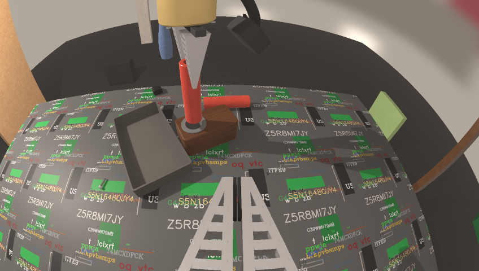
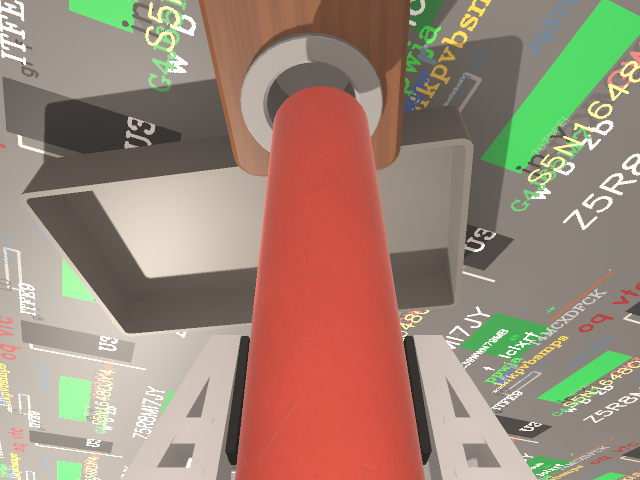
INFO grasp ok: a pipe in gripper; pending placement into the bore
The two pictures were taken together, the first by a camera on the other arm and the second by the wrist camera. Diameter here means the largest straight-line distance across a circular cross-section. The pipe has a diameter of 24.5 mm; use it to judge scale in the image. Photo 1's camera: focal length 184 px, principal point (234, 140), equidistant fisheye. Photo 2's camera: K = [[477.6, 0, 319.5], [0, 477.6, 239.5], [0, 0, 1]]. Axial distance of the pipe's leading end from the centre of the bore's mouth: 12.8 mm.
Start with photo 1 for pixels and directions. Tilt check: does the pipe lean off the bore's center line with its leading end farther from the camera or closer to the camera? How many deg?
1° farther
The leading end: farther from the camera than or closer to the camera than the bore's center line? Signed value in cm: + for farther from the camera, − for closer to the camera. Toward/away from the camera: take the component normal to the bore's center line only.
-0.2
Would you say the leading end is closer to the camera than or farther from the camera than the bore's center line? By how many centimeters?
0.2 cm closer
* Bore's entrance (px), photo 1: (193, 123)
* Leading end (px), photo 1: (194, 118)
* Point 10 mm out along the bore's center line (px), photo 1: (193, 118)
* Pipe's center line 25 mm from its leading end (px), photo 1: (192, 104)
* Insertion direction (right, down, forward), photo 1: [-0.07, 0.64, 0.76]
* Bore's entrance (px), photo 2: (311, 107)
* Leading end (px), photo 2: (320, 130)
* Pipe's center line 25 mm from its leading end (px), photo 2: (322, 192)
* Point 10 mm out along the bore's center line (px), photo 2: (311, 127)
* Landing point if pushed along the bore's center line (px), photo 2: (320, 105)
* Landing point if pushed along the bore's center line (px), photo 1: (194, 124)
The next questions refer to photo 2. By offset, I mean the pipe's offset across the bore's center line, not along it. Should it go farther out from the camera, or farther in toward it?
Farther out from the camera, 1 mm.
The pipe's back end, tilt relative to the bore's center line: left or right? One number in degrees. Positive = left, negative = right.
-1
